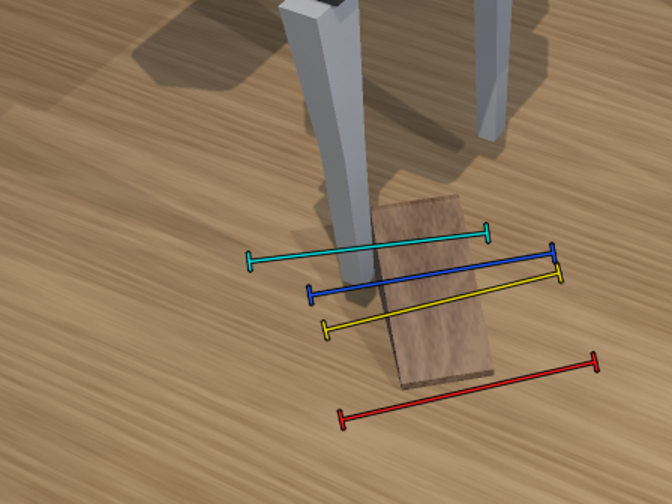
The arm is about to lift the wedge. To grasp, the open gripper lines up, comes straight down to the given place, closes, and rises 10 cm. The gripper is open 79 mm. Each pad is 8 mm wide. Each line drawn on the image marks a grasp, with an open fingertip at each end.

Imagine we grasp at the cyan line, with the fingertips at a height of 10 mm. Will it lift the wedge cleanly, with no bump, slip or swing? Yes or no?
No
